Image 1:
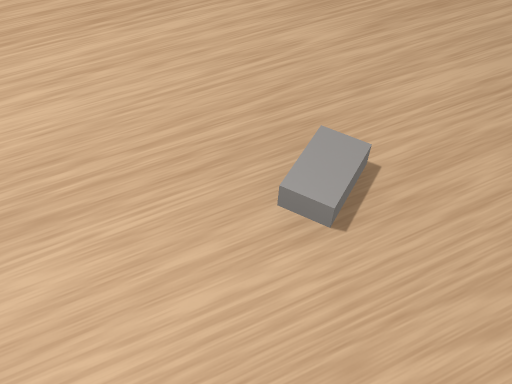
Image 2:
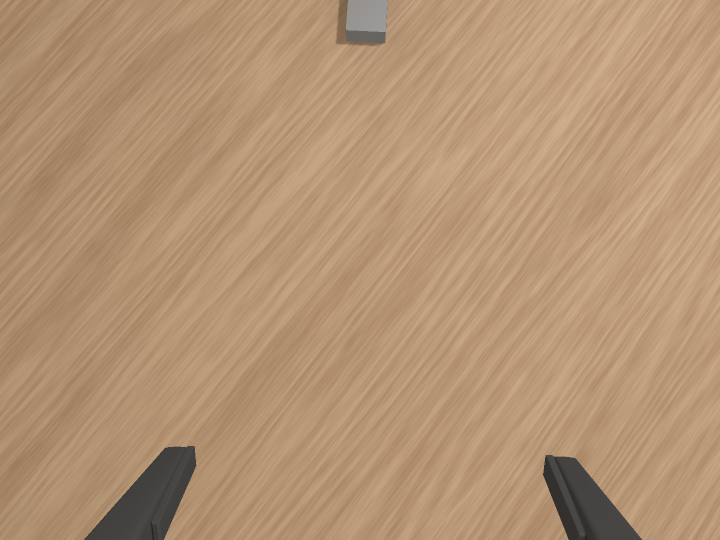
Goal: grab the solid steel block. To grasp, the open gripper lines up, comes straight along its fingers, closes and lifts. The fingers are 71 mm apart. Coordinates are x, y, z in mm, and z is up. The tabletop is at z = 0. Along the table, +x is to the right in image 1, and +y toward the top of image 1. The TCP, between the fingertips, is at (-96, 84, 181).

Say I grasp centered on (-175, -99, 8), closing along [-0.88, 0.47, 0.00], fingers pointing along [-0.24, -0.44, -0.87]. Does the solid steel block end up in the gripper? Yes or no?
No
